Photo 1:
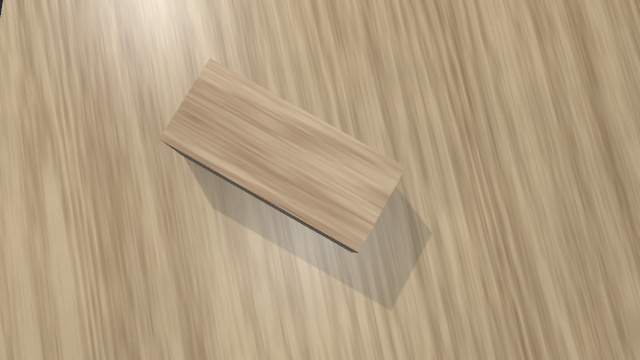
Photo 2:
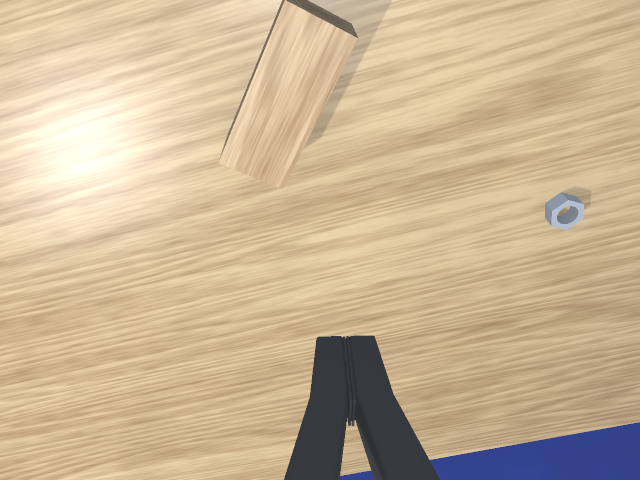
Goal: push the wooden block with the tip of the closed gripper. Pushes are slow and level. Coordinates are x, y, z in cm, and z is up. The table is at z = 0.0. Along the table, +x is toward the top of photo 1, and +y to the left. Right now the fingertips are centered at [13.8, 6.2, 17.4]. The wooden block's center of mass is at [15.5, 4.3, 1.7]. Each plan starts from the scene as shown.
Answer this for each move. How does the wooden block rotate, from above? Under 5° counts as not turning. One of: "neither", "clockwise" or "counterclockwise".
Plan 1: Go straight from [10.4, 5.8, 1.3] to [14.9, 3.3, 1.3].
counterclockwise
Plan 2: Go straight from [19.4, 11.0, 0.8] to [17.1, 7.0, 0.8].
neither
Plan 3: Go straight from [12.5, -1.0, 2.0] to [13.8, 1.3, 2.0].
neither
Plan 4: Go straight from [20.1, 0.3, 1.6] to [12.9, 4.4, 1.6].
clockwise
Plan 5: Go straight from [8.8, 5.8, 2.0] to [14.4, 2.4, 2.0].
counterclockwise
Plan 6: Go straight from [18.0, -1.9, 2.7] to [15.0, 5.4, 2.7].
clockwise
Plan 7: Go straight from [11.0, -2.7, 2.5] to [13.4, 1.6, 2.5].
neither
